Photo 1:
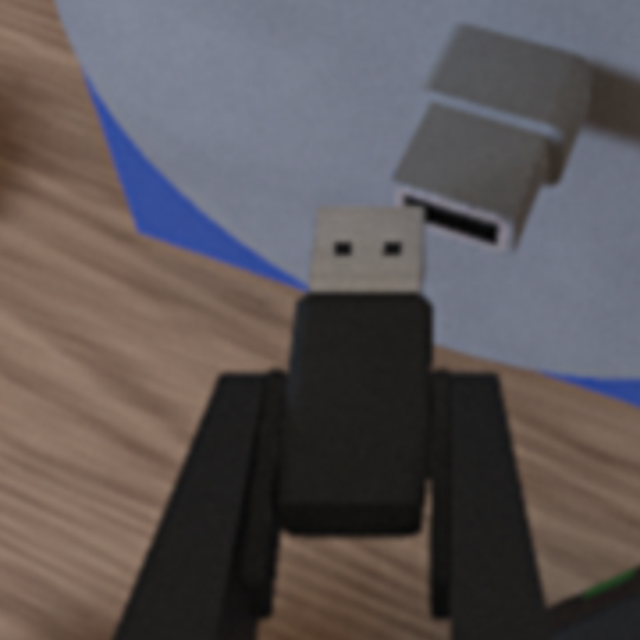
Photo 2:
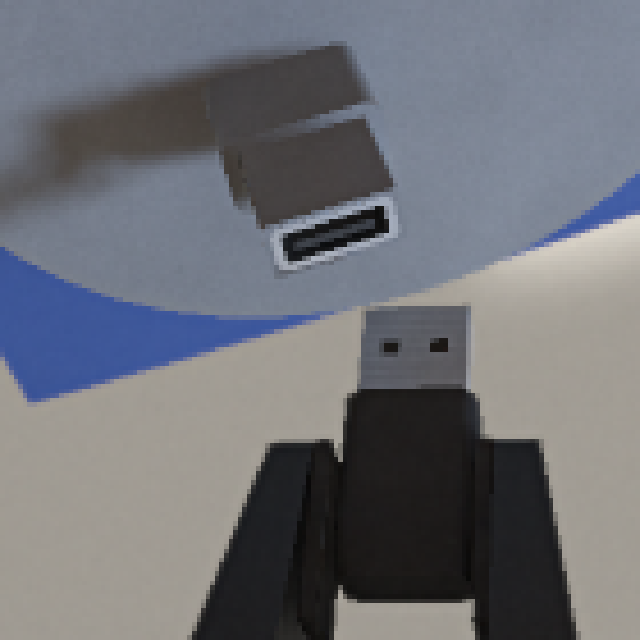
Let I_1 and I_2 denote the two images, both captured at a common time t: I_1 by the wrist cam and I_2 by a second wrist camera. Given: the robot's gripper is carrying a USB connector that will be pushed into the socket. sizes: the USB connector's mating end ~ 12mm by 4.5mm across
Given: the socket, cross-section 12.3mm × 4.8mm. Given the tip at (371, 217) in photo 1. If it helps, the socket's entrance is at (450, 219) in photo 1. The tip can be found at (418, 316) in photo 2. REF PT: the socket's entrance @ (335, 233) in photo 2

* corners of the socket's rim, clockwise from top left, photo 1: (402, 192), (499, 223), (498, 246), (404, 215)
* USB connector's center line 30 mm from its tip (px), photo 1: (354, 480)
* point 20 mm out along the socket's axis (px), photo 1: (384, 364)
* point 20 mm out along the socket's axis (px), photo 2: (387, 366)
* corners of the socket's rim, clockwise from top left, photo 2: (279, 235), (384, 203), (390, 232), (287, 263)
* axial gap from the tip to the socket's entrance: 8.2 mm
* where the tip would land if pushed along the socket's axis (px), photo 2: (397, 266)
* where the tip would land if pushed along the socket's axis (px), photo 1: (400, 161)
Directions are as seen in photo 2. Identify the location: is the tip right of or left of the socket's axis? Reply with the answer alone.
right
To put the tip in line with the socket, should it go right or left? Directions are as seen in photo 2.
left
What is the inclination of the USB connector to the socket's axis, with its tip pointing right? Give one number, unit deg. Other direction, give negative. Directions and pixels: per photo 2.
+21
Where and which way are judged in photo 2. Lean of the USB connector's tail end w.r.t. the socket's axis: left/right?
left
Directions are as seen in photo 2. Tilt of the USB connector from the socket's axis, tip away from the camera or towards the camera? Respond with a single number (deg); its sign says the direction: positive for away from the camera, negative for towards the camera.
0
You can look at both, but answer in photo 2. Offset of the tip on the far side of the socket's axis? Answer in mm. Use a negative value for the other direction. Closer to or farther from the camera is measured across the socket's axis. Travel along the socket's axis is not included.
+9.2
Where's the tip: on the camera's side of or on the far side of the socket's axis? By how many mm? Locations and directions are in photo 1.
camera's side, 6.4 mm
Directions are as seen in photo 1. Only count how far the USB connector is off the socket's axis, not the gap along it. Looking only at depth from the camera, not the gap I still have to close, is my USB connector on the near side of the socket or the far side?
It's on the near side.
